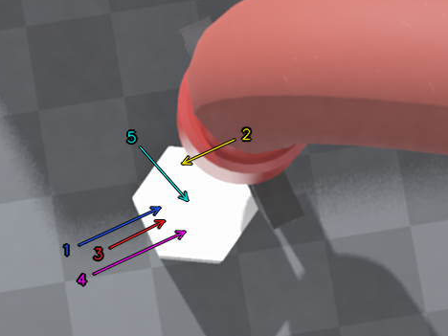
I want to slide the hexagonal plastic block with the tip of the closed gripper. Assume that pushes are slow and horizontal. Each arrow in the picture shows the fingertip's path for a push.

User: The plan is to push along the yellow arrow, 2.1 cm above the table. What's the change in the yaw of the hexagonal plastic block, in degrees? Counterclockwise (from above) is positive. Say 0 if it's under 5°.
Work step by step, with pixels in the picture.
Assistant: The push goes from (234, 139) to (182, 163).
In the picture, it goes mostly left.
The center of mass is at (194, 206).
The push's line passes above the center of mass.
Pushing left, above the center of mass, turns it counterclockwise.
Answer: 22
